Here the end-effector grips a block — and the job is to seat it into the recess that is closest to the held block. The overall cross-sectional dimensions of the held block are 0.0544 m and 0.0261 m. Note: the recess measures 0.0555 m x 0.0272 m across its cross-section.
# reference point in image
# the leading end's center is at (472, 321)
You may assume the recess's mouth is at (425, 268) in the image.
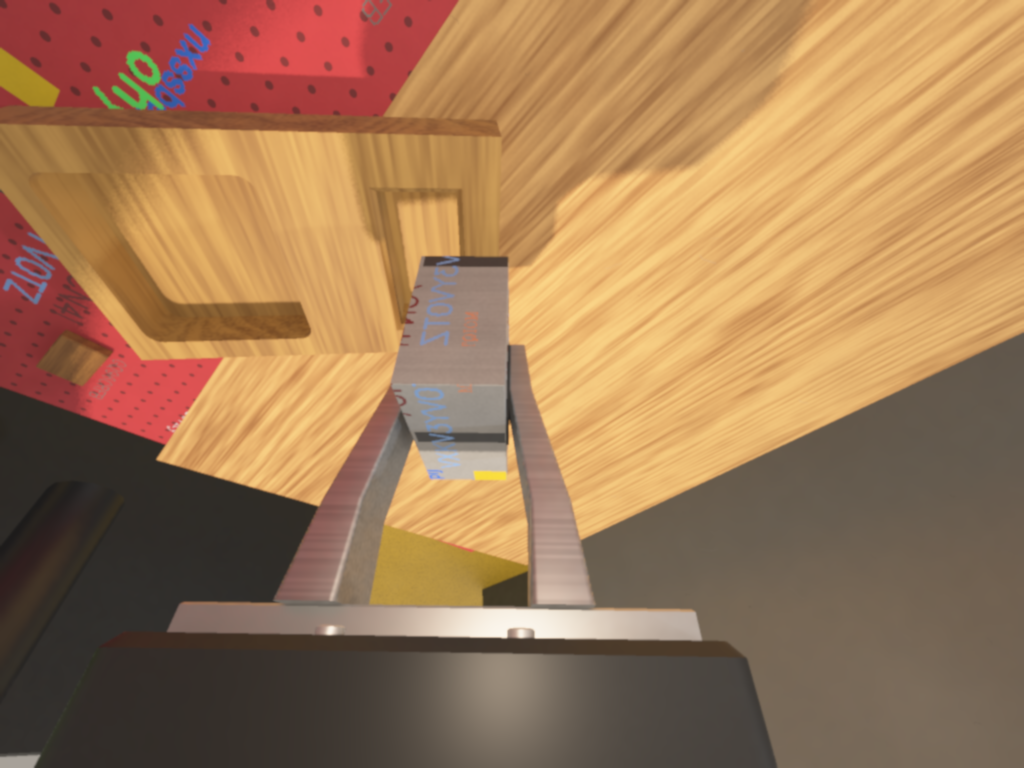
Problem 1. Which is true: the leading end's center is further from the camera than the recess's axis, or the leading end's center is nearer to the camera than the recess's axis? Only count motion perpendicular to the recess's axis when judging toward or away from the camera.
Further

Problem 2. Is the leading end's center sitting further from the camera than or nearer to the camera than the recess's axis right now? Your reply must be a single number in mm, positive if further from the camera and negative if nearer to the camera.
4.0

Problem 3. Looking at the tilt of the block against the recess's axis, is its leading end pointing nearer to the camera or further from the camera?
Nearer

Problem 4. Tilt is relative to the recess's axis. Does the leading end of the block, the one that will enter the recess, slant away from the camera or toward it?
toward

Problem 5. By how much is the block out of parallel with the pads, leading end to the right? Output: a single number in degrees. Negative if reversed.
0

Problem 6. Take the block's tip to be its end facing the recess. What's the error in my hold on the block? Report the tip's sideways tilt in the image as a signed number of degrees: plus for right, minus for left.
5°

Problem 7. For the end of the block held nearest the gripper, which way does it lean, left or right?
left

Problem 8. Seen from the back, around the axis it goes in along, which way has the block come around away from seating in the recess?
Counterclockwise

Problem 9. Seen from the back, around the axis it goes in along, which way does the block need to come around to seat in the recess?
Clockwise
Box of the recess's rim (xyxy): [375, 193, 463, 326]
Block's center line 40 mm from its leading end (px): (462, 416)
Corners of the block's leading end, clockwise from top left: (421, 255), (508, 256), (509, 369), (446, 368)
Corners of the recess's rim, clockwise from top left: (375, 193), (456, 194), (463, 325), (400, 326)
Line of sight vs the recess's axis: 29°
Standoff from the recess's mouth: 27.8 mm
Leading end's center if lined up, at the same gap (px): (421, 309)
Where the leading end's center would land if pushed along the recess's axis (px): (470, 280)
